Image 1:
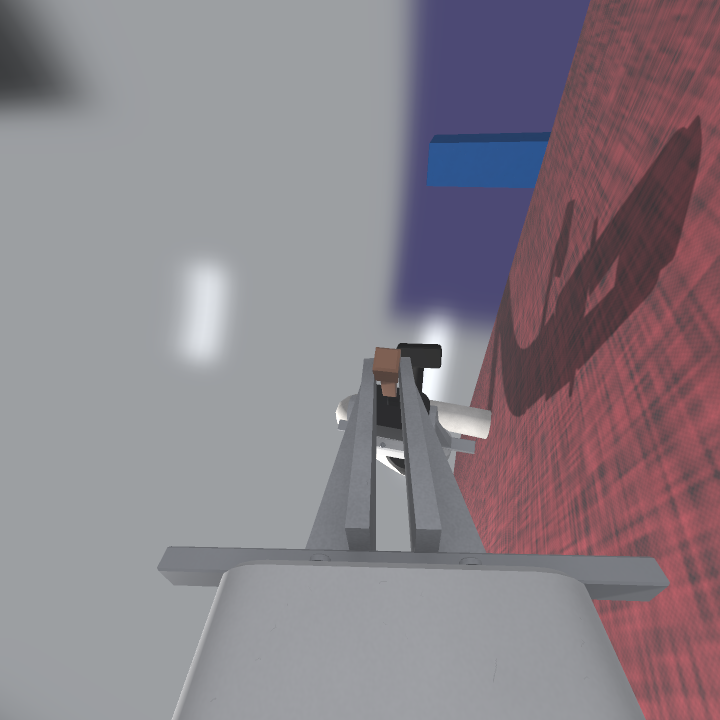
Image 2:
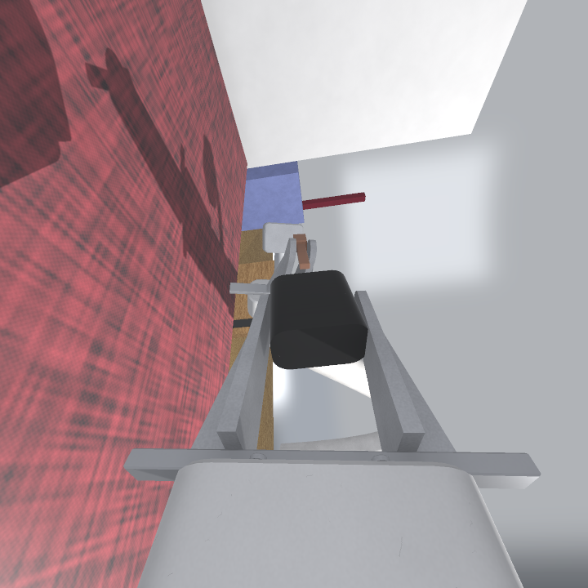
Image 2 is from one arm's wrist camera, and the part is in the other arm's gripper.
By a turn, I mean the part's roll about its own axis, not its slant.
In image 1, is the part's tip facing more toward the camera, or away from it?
away
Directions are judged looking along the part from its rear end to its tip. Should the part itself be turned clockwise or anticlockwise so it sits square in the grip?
anticlockwise
